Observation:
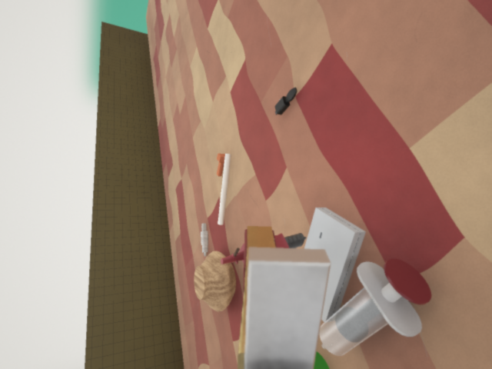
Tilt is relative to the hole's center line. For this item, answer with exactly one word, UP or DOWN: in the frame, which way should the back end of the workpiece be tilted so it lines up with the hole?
UP

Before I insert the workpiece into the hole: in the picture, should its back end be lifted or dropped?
Lifted

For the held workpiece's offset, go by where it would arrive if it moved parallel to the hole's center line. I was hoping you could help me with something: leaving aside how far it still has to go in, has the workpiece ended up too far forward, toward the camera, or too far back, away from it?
back

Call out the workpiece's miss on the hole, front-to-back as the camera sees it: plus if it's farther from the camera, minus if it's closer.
+3 mm

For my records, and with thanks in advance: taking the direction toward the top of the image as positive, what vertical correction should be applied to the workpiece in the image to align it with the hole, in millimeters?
+1 mm

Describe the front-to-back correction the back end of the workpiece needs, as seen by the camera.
Leaning toward the camera

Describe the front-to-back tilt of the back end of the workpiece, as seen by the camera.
Leaning away from the camera
